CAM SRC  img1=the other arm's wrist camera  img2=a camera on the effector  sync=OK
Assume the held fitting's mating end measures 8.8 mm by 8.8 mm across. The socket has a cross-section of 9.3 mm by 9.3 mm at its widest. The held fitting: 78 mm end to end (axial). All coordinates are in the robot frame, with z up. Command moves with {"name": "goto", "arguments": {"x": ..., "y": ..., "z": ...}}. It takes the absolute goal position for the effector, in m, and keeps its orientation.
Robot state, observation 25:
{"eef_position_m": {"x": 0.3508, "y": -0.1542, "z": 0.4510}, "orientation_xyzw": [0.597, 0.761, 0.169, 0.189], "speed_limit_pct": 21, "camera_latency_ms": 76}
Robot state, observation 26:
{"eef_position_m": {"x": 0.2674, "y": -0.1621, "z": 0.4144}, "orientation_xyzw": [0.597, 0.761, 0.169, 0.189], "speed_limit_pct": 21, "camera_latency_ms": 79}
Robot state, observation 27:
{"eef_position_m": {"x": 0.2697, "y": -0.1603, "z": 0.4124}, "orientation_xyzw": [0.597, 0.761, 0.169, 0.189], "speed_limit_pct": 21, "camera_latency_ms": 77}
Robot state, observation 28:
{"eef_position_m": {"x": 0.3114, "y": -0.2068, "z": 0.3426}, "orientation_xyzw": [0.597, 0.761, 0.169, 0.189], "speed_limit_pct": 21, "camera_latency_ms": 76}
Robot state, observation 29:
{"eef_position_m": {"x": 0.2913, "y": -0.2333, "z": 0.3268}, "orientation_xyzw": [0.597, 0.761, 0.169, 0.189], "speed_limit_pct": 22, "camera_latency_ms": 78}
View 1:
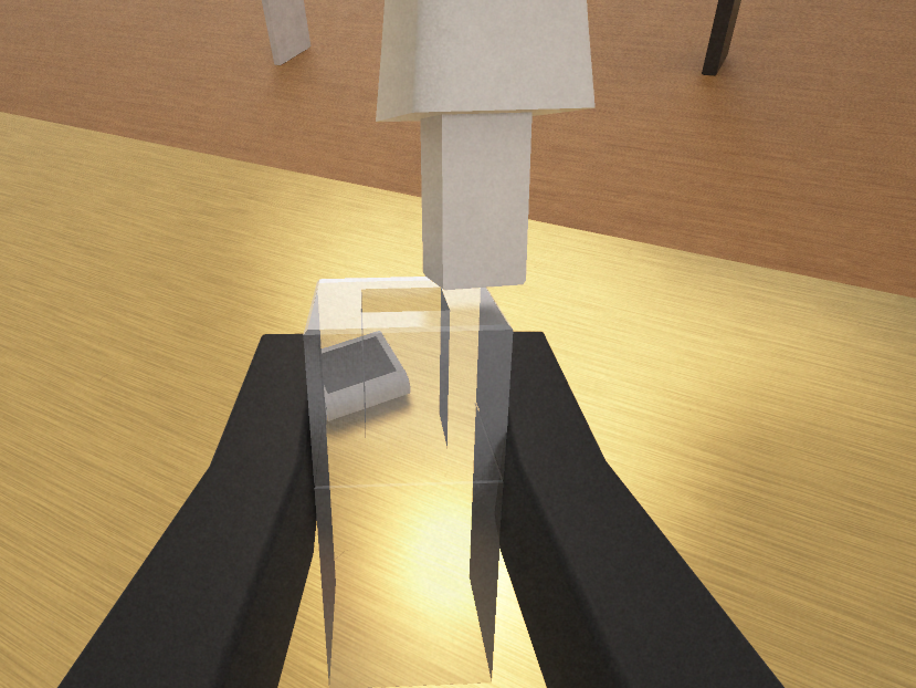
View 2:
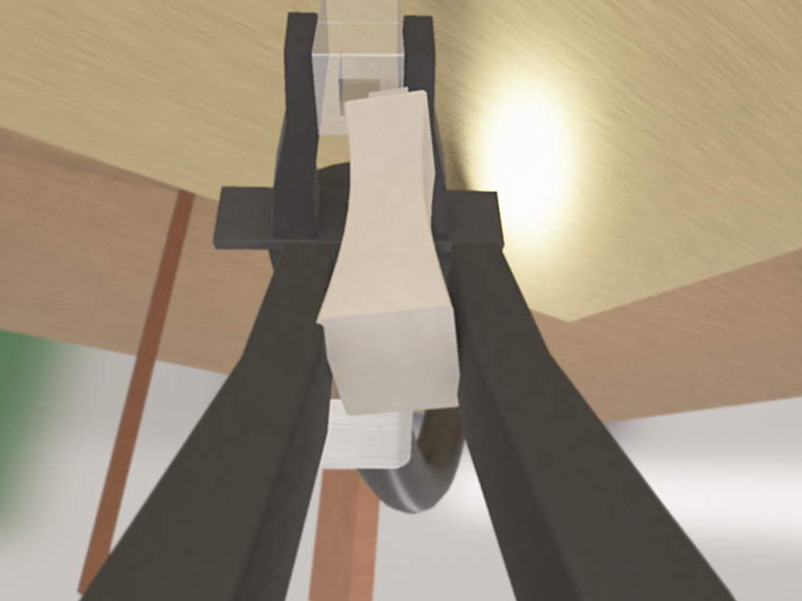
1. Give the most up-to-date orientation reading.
[0.597, 0.761, 0.169, 0.189]

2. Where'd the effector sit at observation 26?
{"x": 0.2674, "y": -0.1621, "z": 0.4144}

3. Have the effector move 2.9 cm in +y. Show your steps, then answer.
Now at {"x": 0.2913, "y": -0.2333, "z": 0.3268}
Move by {"x": 0.0000, "y": 0.0290, "z": 0.0000}
x: 0.2913 + 0.0000 = 0.2913
y: -0.2333 + 0.0290 = -0.2043
z: 0.3268 + 0.0000 = 0.3268
Final answer: {"name": "goto", "arguments": {"x": 0.2913, "y": -0.2043, "z": 0.3268}}
